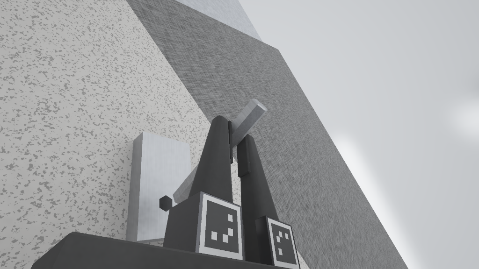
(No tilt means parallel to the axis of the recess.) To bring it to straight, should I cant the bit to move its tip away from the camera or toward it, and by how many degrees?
Tip away from the camera, 10°
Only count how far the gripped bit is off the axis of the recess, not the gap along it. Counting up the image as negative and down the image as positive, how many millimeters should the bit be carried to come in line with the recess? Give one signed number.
-1.4 mm
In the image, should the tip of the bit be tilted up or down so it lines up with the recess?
up
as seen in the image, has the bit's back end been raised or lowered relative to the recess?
it's been raised.
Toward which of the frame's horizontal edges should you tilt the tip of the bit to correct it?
Toward the top edge
